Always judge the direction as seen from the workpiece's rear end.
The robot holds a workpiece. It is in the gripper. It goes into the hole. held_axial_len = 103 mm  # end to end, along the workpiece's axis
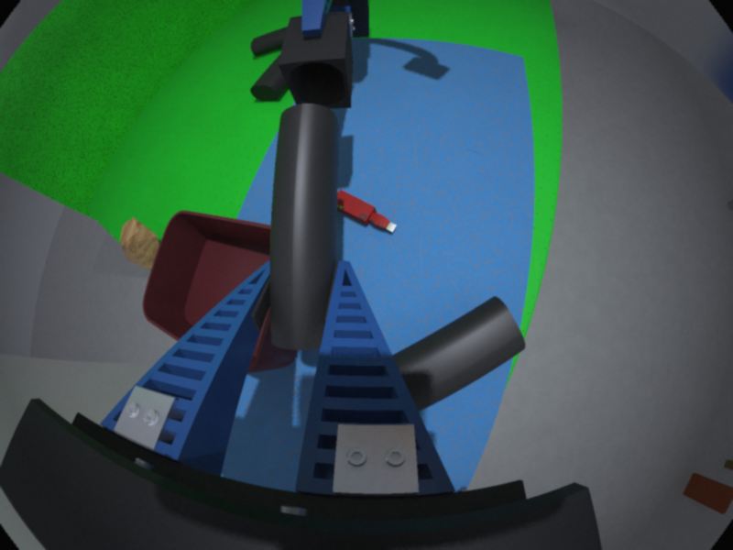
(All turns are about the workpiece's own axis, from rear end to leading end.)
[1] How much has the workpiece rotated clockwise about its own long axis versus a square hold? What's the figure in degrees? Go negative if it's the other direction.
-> 0
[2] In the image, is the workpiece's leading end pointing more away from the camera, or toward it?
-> Away
